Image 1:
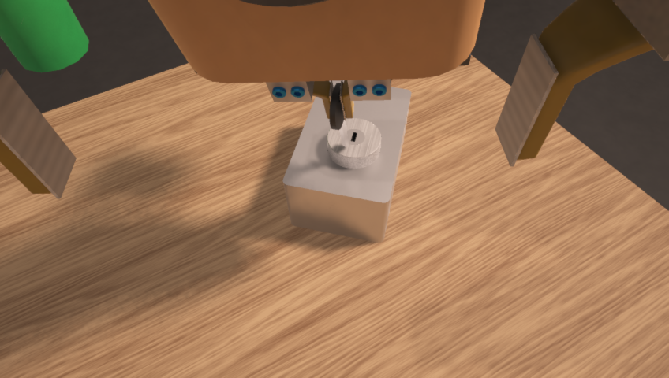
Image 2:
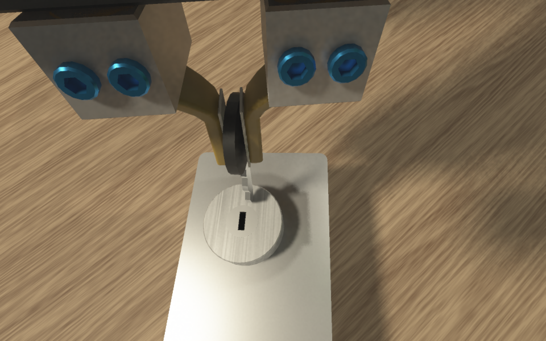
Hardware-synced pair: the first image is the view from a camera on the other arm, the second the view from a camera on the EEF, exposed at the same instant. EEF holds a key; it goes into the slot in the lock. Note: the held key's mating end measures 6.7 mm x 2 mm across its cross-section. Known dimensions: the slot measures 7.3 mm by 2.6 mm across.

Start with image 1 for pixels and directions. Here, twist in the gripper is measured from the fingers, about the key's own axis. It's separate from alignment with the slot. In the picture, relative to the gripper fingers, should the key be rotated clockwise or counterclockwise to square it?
It should be rotated counterclockwise.
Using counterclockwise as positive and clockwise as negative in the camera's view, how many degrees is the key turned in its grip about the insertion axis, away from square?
-9°
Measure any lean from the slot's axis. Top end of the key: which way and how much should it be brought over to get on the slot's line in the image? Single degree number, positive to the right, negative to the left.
6°
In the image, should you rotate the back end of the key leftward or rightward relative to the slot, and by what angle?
Rightward, 6°
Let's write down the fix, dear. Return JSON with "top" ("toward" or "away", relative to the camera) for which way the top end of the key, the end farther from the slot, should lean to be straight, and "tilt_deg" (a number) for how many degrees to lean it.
{"top": "away", "tilt_deg": 12}
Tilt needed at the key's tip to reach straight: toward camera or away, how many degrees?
Toward, 12°
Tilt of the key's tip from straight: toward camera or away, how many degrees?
Away, 12°
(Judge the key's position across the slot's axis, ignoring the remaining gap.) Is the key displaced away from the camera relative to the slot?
No
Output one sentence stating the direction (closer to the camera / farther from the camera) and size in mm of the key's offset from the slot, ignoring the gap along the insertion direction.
The key is 7.2 mm closer to the camera.
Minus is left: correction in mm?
4.2 mm
